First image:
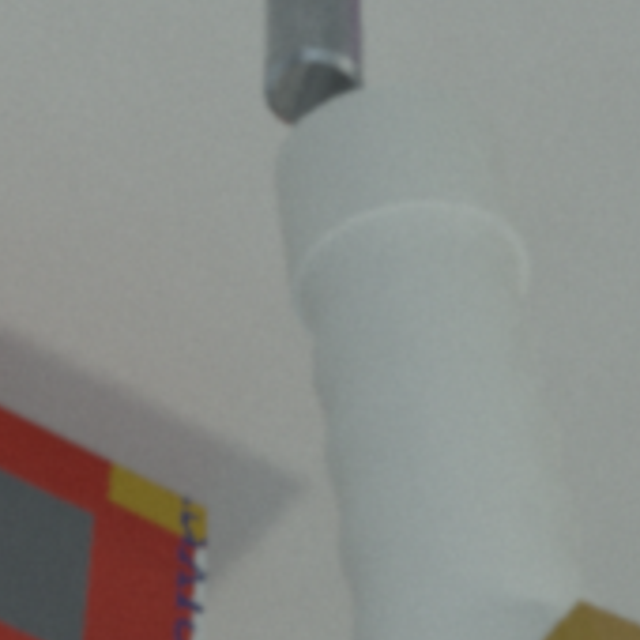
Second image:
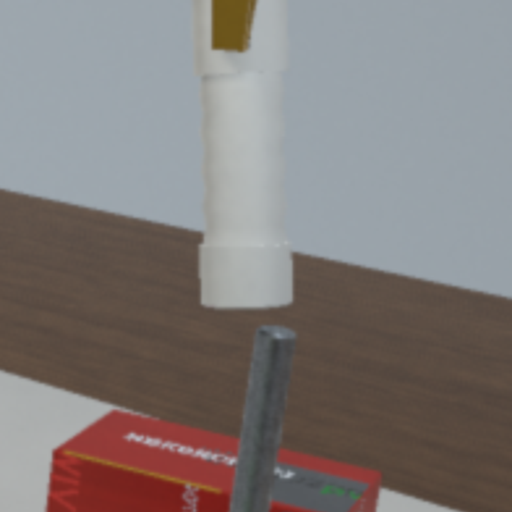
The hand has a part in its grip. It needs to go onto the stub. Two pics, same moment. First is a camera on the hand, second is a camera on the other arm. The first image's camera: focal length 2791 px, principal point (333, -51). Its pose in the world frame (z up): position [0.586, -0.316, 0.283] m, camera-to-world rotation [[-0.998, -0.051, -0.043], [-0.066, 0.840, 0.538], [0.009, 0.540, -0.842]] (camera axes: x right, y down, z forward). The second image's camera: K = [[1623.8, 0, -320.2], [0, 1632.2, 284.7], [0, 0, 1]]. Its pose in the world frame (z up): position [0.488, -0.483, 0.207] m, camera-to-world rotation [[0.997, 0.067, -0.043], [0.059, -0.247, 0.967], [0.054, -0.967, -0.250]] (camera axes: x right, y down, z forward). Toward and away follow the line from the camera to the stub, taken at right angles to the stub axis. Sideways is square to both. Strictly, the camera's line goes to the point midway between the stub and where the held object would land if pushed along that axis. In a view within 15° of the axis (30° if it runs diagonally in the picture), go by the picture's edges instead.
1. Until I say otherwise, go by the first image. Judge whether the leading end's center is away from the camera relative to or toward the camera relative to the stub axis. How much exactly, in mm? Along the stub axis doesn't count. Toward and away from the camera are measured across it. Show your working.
The first image: leading end at (388, 162), stub at (314, 95)
The second image: leading end at (246, 303), stub at (276, 329)
Let g be the gap along the axis, d the offset away from the first image's camera, and s the offset to the right in the first image
s ≈ 4.7 mm
In the first image it looks 4.4 mm out along the axis: 0.58 g + 0.81 d - 0.02 s = 4.4
In the second image it looks 3.7 mm out along the axis: 0.97 g + 0.22 d - 0.1 s = 3.7
Solving: g = 3.6 mm, d = 2.9 mm
So: Away, 2.9 mm
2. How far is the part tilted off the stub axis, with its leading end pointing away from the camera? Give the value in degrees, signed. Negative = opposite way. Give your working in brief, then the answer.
If it were straight, the part would be seen about 37° from end-on
It's seen about 47° from end-on
Its tail end leans 47 - 37 = 10° away from the camera, so its leading end points toward the camera
So: -10
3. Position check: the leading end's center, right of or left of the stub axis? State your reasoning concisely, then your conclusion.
Leading end at (388, 162), stub at (314, 95)
Gap along the axis ≈ 3.6 mm
Pushed straight on, it lands at (386, 129)
Its miss has a component of 71.6 px right
Scale that way ≈ 15.29 px/mm
Offset = 71.6 / 15.29 = 4.7 mm
So: Right
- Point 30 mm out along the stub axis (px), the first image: (316, 407)
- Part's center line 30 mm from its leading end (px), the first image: (459, 543)
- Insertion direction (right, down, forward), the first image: [-0.01, -0.54, 0.84]
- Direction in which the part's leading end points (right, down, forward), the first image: [-0.12, -0.66, 0.74]
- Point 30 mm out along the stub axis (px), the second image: (302, 156)
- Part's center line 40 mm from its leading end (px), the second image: (240, 69)
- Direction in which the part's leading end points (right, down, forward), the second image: [0.06, 0.99, 0.09]
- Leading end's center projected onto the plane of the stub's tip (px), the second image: (243, 324)
